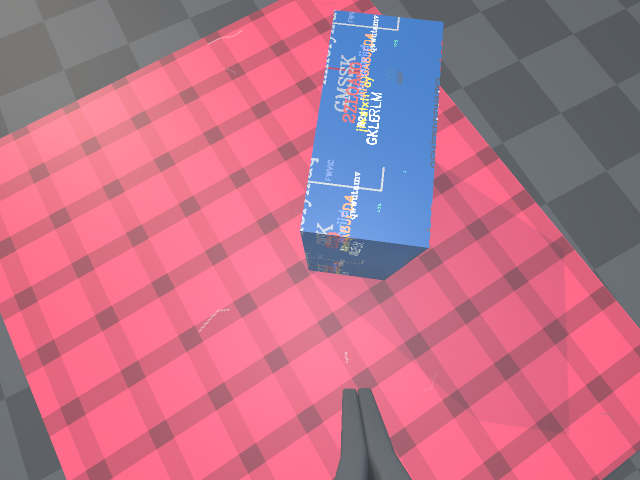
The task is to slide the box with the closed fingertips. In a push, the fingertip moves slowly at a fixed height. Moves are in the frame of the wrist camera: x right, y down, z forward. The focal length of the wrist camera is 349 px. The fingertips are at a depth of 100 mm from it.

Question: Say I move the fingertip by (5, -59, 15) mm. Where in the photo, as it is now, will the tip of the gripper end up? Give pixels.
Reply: (367, 209)

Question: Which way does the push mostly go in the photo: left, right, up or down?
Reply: up

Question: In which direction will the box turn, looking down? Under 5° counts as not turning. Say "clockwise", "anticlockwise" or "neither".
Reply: neither
